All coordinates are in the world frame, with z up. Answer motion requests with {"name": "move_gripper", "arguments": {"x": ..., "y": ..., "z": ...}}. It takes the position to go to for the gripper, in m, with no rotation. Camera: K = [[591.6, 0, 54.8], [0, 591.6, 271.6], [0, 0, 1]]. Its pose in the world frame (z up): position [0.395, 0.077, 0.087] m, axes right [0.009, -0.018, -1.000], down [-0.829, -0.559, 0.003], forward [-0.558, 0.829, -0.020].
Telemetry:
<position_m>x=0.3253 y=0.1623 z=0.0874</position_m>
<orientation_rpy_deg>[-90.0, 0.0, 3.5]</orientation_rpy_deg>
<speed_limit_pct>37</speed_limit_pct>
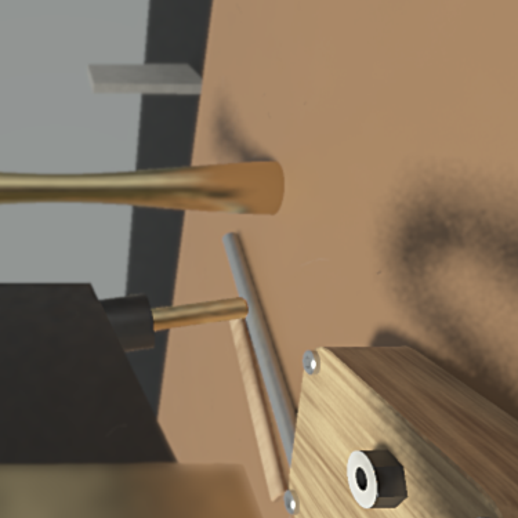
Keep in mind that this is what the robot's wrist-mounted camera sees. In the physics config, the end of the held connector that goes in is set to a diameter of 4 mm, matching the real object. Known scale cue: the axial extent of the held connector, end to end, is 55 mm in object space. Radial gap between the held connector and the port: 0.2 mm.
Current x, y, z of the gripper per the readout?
x=0.3253 y=0.1623 z=0.0874
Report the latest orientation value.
[-90.0, 0.0, 3.5]
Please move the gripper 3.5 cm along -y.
{"name": "move_gripper", "arguments": {"x": 0.3253, "y": 0.1273, "z": 0.0874}}
